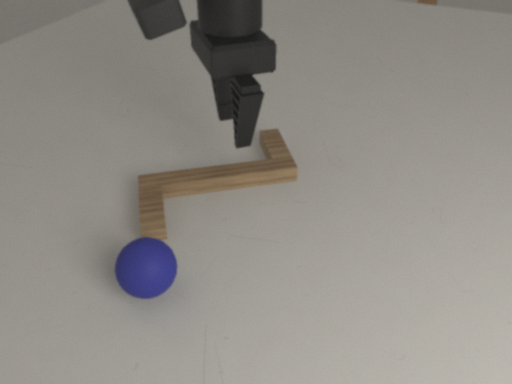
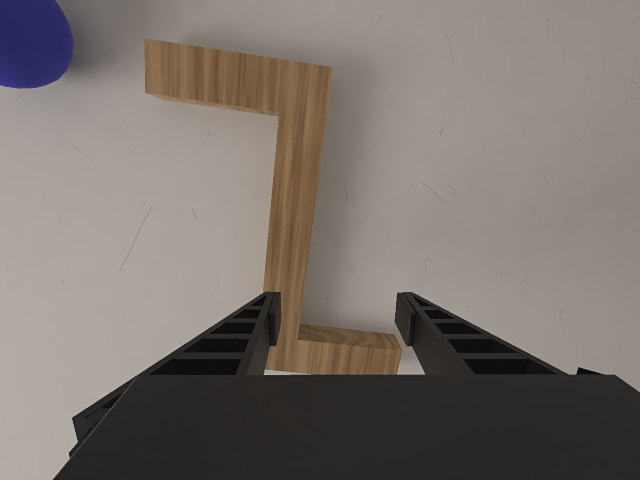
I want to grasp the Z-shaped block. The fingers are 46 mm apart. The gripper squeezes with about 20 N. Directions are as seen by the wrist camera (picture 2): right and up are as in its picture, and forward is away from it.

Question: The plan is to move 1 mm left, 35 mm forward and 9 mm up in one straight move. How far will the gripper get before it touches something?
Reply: About 26 mm

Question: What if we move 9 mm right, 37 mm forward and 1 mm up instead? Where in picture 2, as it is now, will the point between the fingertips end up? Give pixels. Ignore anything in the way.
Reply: (351, 289)
